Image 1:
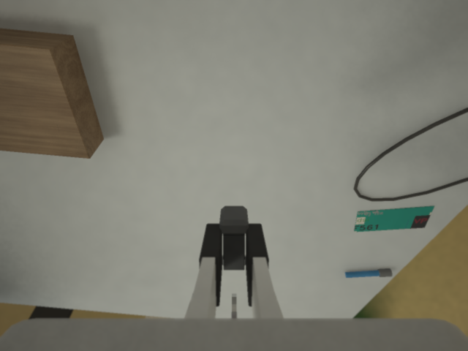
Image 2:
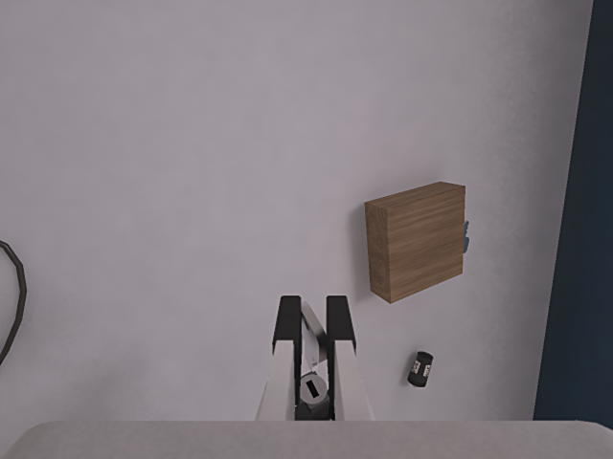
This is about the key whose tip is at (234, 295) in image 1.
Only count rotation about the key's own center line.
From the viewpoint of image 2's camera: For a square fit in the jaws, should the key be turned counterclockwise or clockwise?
Clockwise
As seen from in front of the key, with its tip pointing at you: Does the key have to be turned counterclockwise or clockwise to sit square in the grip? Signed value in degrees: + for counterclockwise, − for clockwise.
27
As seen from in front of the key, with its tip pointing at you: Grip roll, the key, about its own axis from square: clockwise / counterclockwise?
Clockwise
